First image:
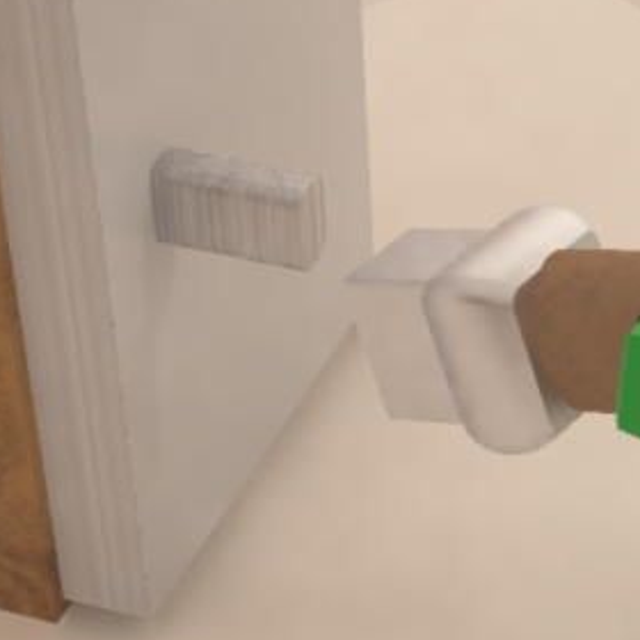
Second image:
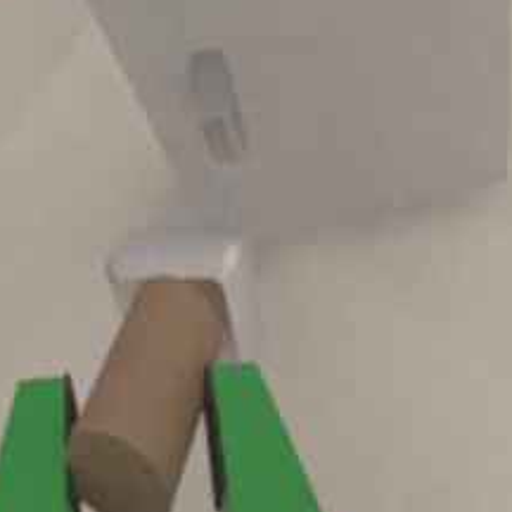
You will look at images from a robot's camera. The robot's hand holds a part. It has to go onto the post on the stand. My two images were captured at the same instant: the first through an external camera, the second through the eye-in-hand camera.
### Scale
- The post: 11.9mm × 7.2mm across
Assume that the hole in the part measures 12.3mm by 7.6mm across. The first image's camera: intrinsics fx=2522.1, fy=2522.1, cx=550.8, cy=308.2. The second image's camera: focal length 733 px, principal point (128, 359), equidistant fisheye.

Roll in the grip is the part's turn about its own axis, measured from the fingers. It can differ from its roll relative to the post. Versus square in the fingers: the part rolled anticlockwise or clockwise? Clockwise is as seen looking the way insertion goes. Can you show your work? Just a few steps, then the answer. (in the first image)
Across its leading end, its midline runs from (376, 252) to (423, 392)
Square in the fingers, that would run from (387, 246) to (413, 398)
So it's rolled about 12° anticlockwise
So: Anticlockwise

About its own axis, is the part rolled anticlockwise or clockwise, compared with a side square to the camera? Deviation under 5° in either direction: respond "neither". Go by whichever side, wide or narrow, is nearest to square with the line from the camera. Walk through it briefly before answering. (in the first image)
Across its leading end, its midline runs from (376, 252) to (423, 392)
Square to the camera, that would run from (404, 243) to (397, 402)
So it's rolled about 30° anticlockwise
So: Anticlockwise

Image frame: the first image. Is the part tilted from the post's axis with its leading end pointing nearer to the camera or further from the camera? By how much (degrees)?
Further, 24°

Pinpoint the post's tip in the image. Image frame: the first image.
(313, 223)

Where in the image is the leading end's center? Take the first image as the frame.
(400, 323)

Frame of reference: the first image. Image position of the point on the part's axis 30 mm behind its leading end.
(594, 331)

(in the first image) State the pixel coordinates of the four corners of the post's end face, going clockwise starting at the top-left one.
(322, 168), (327, 247), (304, 278), (299, 199)

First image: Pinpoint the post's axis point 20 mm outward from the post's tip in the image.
(464, 253)

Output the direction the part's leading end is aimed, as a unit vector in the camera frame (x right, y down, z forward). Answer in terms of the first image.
[-0.78, -0.03, 0.62]

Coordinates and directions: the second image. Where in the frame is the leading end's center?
(214, 230)

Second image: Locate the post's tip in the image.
(225, 139)

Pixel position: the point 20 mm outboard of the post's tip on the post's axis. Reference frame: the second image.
(242, 221)

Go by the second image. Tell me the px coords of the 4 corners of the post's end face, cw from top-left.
(197, 122), (235, 111), (251, 155), (215, 165)

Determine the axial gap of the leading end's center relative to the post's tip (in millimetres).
13.8 mm

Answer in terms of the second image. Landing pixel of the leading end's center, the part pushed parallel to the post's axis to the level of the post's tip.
(205, 175)

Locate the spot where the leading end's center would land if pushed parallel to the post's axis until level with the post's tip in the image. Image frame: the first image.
(297, 301)

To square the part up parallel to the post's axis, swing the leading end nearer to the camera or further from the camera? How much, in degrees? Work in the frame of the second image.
Nearer, 19°

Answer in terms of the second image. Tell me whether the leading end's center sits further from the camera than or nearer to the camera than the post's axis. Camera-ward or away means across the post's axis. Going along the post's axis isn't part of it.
Further

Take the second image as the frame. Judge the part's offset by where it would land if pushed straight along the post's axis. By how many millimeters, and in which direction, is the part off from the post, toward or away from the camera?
8.5 mm away from the camera
